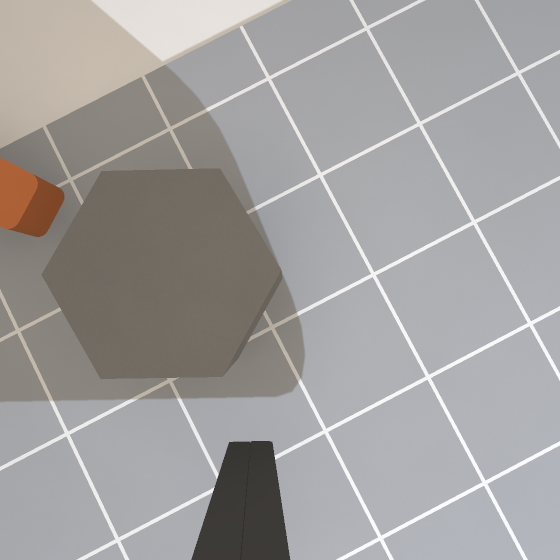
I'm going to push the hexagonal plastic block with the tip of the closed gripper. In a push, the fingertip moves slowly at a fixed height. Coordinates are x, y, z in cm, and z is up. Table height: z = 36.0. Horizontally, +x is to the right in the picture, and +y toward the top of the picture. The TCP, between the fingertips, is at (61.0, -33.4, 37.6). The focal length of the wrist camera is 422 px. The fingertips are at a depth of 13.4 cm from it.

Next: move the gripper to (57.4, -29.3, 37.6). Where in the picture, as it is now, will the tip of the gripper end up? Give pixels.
(142, 315)

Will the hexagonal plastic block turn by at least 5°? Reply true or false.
true
